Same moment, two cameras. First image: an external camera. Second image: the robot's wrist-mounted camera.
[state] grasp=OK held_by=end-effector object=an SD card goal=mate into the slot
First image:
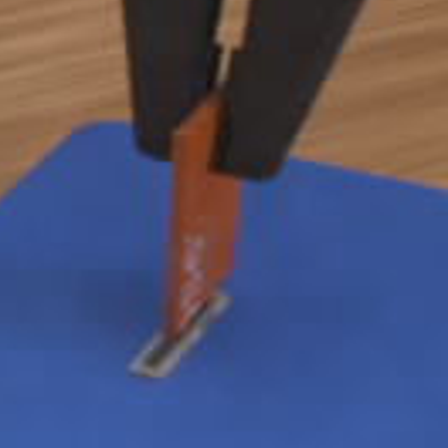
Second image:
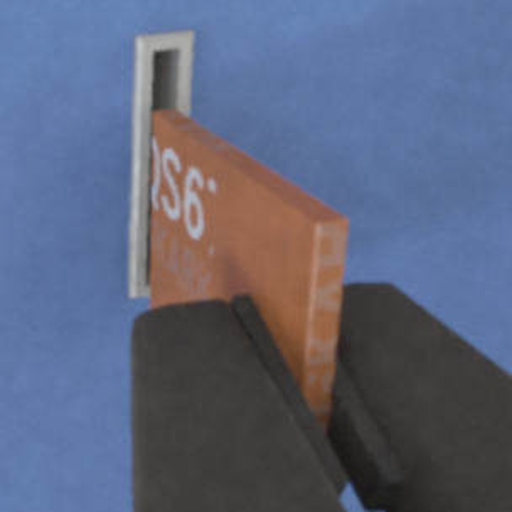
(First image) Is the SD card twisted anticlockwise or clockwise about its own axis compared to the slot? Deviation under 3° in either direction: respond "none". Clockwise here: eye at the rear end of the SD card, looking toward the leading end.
none
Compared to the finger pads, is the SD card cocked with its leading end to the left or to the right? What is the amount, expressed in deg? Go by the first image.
0°
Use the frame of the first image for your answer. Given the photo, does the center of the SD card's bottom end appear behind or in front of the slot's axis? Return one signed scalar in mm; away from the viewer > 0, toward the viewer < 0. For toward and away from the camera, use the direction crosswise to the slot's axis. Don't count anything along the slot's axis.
4.4
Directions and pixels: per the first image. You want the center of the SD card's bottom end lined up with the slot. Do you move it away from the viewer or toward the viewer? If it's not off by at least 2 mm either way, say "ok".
Toward
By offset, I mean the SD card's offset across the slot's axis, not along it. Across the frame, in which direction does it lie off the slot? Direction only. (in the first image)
right
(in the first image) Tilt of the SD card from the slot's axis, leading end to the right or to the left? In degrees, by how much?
0°
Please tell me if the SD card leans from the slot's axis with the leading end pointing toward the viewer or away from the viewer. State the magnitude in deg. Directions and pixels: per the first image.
Away, 1°
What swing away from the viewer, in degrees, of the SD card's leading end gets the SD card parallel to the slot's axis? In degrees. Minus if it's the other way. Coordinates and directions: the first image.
-1
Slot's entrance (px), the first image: x=180, y=328
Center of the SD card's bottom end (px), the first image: x=198, y=301
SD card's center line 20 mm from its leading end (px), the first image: x=206, y=178
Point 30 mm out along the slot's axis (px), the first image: x=190, y=139
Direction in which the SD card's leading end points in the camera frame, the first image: [-0.07, 0.83, 0.56]
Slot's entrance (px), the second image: x=161, y=173
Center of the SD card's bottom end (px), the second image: x=160, y=228
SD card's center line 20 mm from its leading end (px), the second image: x=246, y=312
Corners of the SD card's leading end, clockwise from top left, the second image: x=152, y=110, x=174, y=108, x=168, y=335, x=148, y=337
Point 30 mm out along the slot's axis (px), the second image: x=311, y=300
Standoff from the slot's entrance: 2.3 mm
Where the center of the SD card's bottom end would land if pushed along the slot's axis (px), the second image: x=152, y=220
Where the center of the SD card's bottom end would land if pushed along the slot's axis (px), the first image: x=197, y=315
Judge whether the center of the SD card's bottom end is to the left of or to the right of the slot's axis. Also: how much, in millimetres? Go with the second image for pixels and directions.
Left, 0.3 mm
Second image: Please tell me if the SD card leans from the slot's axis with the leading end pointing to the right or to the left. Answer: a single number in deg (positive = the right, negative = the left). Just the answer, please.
1
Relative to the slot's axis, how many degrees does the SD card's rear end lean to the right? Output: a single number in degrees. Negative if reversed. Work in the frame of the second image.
-1
